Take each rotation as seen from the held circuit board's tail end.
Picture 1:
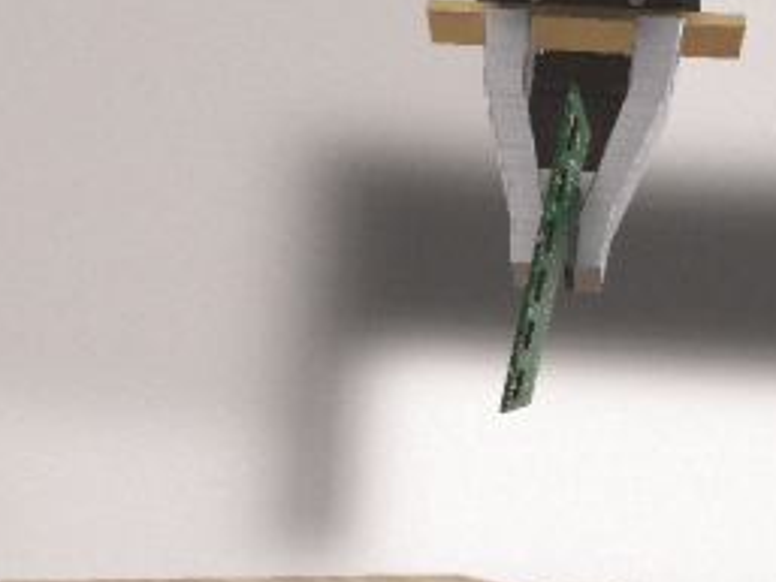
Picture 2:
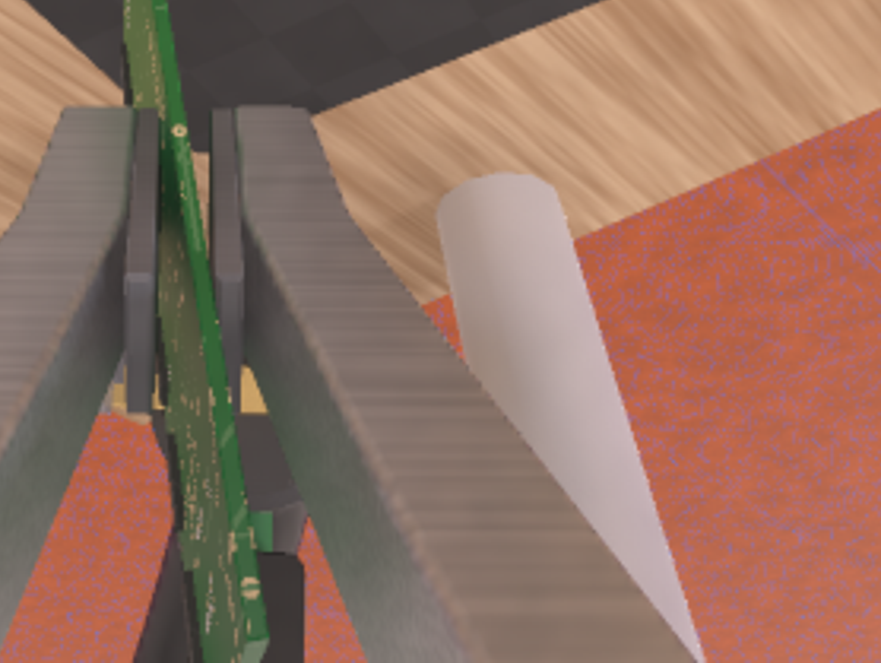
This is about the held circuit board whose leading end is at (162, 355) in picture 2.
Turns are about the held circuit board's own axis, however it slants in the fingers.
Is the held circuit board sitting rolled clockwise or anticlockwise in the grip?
Anticlockwise
